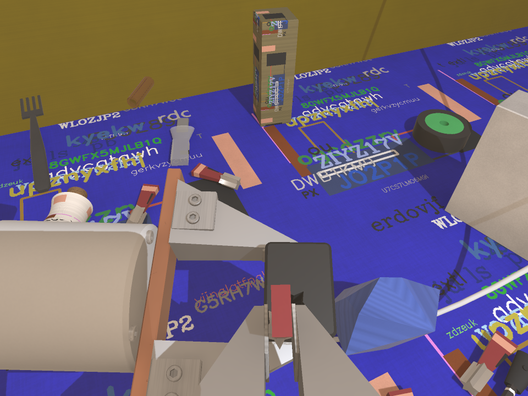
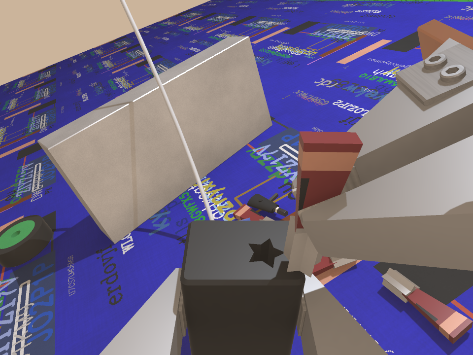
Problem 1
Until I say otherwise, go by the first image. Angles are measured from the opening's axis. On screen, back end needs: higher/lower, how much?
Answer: Higher, 2°
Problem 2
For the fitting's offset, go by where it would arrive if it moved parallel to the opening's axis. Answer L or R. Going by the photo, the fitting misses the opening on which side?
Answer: L
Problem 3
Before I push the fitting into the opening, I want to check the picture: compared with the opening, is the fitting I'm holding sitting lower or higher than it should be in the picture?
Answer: lower
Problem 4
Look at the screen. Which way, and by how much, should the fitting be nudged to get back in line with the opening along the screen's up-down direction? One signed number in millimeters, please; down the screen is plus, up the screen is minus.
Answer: -9 mm
